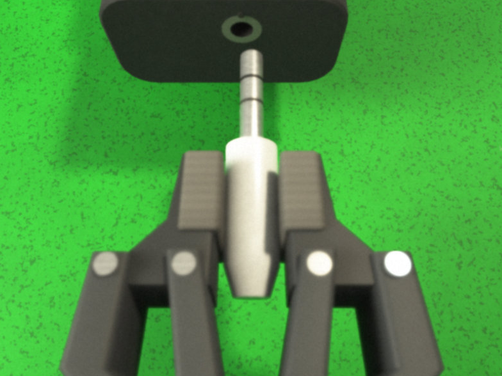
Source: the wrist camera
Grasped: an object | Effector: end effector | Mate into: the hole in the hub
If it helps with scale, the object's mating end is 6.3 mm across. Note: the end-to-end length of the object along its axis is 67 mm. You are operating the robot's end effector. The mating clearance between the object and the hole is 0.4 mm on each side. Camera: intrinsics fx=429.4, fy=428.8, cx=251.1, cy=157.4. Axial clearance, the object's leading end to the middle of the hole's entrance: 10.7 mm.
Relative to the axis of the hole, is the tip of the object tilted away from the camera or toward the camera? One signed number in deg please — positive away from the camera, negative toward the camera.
0
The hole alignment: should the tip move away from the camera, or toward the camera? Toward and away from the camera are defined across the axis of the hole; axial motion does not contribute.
Away
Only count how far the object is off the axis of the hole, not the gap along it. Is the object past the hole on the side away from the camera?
No
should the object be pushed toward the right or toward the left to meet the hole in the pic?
toward the left
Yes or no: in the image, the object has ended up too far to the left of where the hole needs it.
No
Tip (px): (251, 54)
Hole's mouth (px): (241, 29)
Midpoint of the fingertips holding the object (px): (251, 174)
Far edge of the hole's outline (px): (241, 37)
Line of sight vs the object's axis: 53°
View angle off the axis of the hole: 50°
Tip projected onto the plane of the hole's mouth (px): (251, 25)
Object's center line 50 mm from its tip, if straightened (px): (251, 223)
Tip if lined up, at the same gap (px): (241, 58)
